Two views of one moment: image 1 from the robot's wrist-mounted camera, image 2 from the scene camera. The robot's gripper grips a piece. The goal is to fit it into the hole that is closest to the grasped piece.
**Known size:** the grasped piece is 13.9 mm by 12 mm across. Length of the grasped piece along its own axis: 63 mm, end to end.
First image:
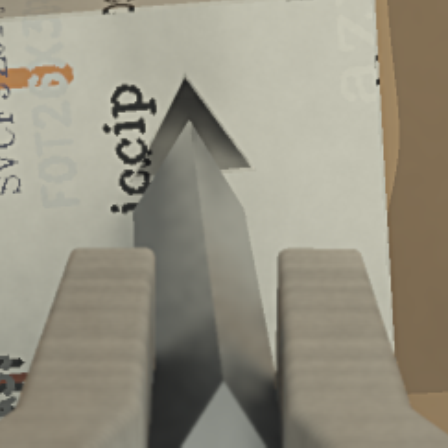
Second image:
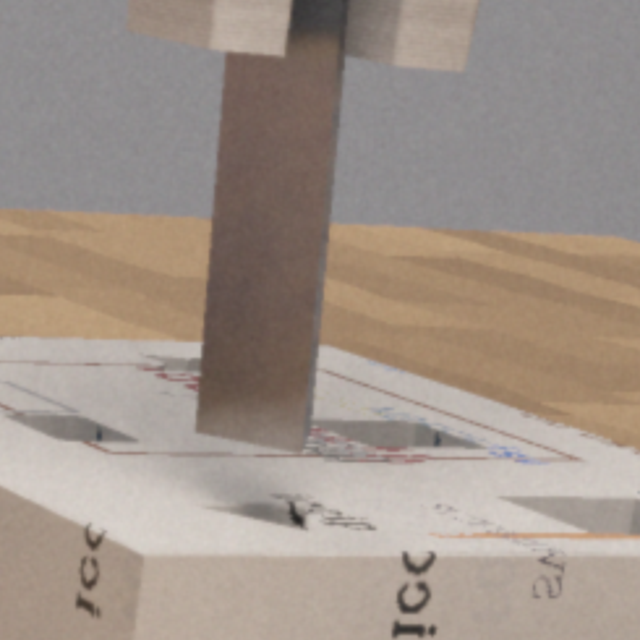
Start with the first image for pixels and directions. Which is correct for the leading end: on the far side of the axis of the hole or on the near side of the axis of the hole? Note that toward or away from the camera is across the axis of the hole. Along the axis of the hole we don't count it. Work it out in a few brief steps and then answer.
The first image: leading end at [188, 180], hole at [190, 141]
The second image: leading end at [269, 439], hole at [266, 512]
Let g be the gap along the axis, d the offset away from the first image's camera, and s the offset to the right in the first image
s ≈ -0.1 mm
In the first image it looks 4.7 mm out along the axis: 0.38 g + 0.93 d = 4.7
In the second image it looks 7.9 mm out along the axis: 0.98 g + 0.16 d - 0.08 s = 7.9
Solving: g = 7.7 mm, d = 1.9 mm
=> Far side
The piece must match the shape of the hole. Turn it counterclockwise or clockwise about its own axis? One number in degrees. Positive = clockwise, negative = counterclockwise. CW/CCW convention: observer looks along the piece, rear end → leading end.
-5
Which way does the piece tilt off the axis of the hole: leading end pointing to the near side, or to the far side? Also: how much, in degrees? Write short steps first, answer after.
If it were straight, the piece would be seen about 23° from end-on
It's seen about 23° from end-on
Its rear end leans 23 - 23 = 0°
=> 0 degrees
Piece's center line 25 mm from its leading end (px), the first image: [199, 270]
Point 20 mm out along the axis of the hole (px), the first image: [189, 206]
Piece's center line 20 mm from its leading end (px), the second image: [285, 254]
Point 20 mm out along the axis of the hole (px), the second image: [291, 329]
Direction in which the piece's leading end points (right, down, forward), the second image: [-0.04, 0.96, 0.27]
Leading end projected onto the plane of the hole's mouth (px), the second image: [259, 508]
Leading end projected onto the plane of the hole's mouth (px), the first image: [189, 156]
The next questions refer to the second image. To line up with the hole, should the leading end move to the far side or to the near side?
Near side
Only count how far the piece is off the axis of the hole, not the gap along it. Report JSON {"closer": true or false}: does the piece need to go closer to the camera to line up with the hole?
{"closer": true}
